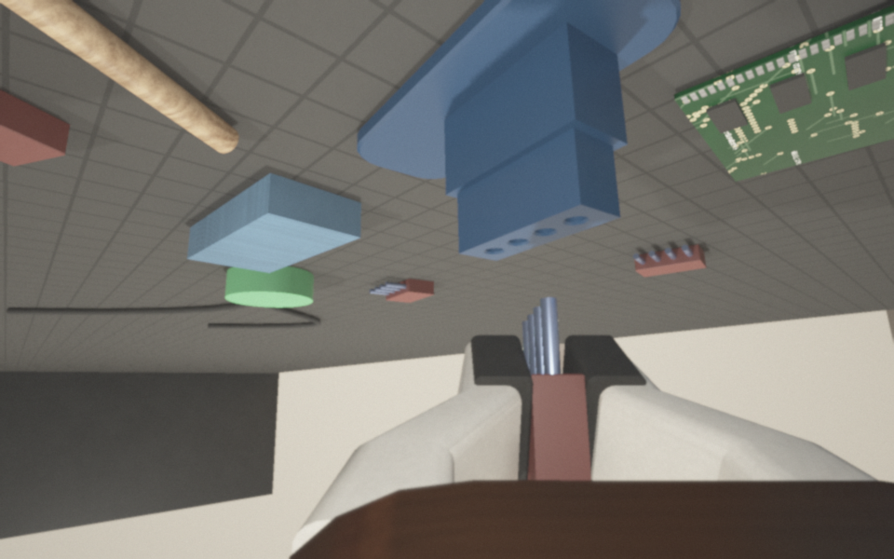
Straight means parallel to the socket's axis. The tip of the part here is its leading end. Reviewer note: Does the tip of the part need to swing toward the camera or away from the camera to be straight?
The tip needs to swing 2° toward the camera.
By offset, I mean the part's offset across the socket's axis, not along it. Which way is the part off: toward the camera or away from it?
Away from the camera, 2.8 mm.
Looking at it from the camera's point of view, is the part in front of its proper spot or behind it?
behind
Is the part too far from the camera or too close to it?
Too far from the camera, by 2.8 mm.
